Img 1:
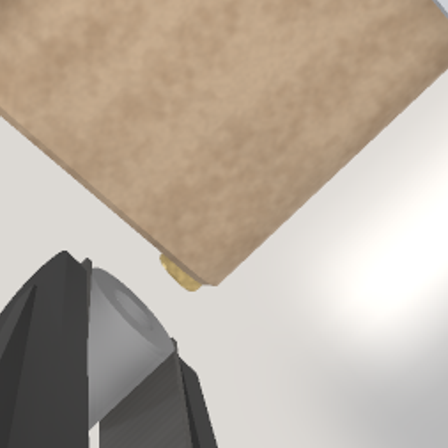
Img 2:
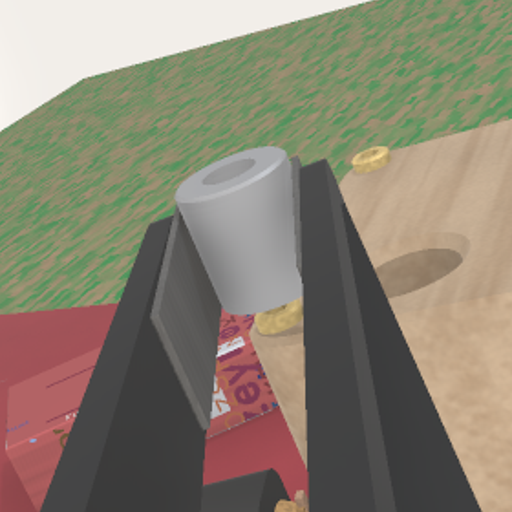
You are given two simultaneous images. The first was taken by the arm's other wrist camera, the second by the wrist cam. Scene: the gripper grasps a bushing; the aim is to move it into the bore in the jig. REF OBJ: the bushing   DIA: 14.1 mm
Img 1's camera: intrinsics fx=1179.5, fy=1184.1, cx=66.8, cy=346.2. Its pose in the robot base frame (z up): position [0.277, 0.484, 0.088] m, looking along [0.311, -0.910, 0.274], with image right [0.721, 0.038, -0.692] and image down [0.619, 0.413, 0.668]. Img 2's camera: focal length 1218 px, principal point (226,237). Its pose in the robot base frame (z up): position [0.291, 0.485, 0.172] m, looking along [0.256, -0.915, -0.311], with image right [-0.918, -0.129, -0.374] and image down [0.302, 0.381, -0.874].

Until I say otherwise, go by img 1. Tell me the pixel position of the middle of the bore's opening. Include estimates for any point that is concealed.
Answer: (90,164)

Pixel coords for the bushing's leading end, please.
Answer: (133,309)

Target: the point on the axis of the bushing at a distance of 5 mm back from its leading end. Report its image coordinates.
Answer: (104,337)

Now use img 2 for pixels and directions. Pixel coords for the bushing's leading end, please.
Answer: (276,284)

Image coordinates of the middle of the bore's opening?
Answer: (403,265)

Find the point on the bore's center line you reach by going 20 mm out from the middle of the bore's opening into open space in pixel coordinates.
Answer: (350,125)

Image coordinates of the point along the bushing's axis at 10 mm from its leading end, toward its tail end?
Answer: (245,211)

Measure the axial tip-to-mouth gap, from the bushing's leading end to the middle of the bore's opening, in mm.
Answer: 7.4

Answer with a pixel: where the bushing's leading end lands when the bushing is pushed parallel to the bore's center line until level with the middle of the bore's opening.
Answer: (297,336)

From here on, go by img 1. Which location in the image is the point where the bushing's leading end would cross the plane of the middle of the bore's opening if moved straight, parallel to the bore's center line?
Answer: (177,267)

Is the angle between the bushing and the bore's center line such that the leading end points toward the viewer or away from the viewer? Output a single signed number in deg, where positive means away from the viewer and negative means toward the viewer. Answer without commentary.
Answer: 0

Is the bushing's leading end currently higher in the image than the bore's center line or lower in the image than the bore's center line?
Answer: lower

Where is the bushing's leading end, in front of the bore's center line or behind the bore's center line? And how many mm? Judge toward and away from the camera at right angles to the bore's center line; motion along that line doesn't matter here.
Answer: 7.4 mm in front

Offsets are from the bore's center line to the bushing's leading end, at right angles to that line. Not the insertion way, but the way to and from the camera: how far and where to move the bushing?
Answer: 7.4 mm farther from the camera
